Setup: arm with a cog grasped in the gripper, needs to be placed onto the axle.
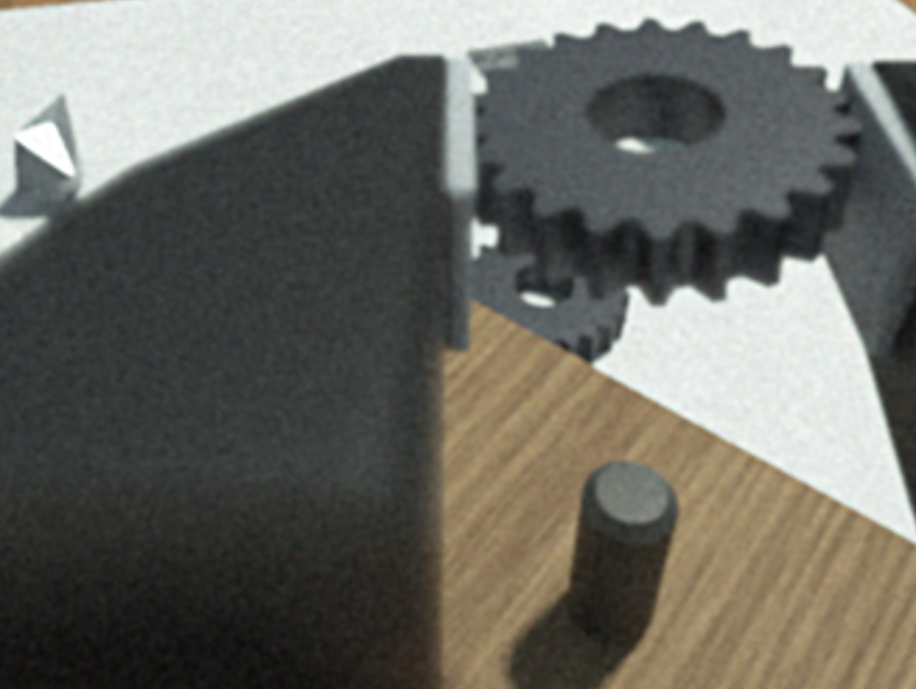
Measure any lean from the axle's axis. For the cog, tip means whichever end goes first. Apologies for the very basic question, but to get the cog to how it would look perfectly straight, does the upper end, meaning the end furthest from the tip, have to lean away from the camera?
Yes
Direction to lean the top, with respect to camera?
Away from the camera.
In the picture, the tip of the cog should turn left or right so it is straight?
left
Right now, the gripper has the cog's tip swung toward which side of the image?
Right
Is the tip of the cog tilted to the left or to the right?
The tip is tilted to the right.
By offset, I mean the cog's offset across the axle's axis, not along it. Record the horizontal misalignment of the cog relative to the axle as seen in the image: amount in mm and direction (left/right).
3 mm left
